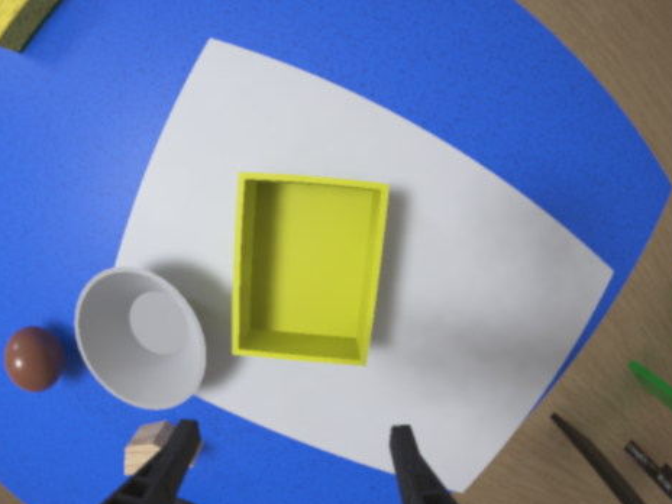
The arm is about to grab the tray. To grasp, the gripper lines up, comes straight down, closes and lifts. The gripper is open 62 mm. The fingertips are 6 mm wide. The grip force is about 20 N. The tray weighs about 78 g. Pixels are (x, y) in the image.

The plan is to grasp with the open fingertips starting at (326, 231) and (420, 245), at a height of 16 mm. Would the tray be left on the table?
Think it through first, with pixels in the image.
Way in: clear.
The fingers overlap it by 24 mm from their tips.
Width at the pads: 3 mm
Once gripped, the pads press on it head-on.
Weight: about 78 g
Center of mass: (307, 265), 46 mm horizontally from the middle of where it's gripped
The pads can hold that.
Answer: No.
